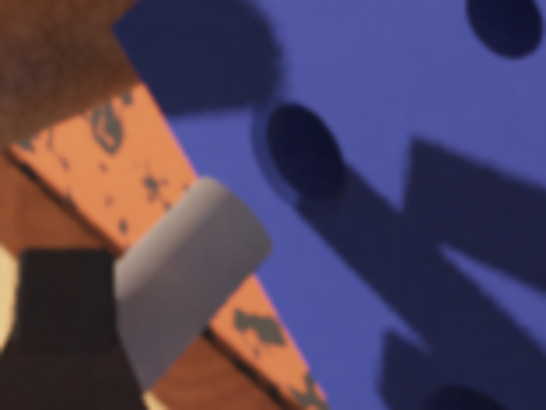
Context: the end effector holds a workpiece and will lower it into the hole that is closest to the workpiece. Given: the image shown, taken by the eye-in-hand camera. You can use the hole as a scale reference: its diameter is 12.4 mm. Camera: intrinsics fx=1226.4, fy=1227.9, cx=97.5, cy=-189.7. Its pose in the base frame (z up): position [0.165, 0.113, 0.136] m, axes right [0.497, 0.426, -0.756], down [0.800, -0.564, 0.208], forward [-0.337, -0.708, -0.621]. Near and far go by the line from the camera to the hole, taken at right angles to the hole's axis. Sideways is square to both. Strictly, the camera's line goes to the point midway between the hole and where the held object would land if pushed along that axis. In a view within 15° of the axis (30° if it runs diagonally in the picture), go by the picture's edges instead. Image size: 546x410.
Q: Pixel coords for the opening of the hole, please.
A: (297, 156)
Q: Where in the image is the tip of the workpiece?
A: (233, 216)
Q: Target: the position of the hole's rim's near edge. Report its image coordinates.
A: (326, 138)
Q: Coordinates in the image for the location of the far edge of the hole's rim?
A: (269, 173)
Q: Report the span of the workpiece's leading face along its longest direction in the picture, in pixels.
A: 104
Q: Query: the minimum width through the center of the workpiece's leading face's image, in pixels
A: 34
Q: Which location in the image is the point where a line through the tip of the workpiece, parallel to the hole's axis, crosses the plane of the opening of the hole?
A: (287, 184)
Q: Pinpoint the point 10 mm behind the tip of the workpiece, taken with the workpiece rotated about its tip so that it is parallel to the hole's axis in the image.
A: (172, 253)
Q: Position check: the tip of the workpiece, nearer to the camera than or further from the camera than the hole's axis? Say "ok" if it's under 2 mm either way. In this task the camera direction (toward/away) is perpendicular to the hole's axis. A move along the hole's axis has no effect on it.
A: further
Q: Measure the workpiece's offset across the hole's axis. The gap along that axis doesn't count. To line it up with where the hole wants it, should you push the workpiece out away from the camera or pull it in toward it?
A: Pull in
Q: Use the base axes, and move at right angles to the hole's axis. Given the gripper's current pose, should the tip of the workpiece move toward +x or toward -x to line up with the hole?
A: -x
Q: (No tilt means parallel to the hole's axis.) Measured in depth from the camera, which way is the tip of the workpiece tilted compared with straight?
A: Toward the camera
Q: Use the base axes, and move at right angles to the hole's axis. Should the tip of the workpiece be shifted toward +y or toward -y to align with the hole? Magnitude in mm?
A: 4.3 mm +y
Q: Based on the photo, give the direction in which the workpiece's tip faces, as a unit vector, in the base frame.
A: [-0.24, 0.28, -0.93]
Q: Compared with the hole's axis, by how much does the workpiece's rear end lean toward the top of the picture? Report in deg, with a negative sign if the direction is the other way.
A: -15
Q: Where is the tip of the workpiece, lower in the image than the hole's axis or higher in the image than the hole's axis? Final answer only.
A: lower
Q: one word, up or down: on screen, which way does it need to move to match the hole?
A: up
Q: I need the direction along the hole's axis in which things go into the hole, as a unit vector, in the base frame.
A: [0.00, 0.00, -1.00]
